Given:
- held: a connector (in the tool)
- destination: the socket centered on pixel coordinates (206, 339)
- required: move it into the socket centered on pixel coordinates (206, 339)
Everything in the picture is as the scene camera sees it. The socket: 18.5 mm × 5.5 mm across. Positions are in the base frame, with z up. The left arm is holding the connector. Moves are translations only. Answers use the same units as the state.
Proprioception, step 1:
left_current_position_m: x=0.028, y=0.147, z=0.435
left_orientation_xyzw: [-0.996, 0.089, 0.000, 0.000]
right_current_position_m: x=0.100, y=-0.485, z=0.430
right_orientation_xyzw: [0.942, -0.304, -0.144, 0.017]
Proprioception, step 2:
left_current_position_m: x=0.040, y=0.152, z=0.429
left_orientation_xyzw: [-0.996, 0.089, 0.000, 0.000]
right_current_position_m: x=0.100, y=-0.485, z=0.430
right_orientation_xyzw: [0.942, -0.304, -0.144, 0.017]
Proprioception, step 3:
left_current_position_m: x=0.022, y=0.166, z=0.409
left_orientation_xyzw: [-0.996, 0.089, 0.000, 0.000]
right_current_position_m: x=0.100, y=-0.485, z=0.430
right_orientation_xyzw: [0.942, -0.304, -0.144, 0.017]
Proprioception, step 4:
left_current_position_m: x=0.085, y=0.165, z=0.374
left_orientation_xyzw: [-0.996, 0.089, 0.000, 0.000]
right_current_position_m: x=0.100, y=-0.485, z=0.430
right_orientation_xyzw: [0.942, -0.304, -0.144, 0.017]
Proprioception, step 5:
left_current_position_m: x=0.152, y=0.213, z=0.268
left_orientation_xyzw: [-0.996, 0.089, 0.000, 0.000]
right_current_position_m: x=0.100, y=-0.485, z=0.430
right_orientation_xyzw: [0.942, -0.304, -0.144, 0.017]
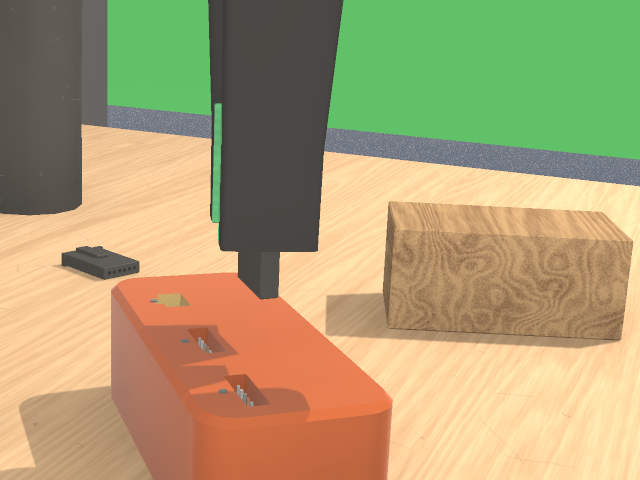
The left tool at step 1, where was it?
x=0.028, y=0.147, z=0.435

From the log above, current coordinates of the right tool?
x=0.100, y=-0.485, z=0.430

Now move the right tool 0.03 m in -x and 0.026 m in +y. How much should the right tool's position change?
x=-0.030, y=0.026, z=0.000
